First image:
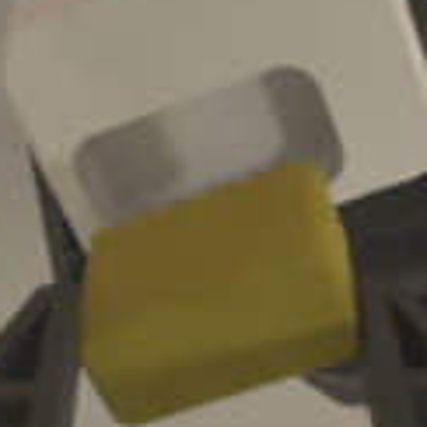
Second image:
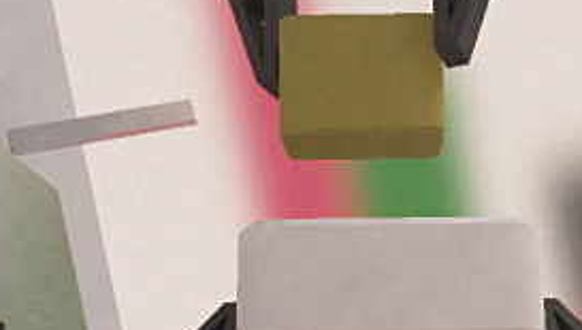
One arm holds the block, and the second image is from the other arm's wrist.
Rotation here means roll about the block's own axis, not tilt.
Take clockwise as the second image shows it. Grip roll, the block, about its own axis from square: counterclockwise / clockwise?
Clockwise
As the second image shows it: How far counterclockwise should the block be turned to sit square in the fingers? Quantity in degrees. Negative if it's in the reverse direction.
20
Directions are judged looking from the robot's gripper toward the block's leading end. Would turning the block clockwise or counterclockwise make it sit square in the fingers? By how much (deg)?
Clockwise, 20°
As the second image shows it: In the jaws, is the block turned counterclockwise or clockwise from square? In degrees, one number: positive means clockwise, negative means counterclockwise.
20
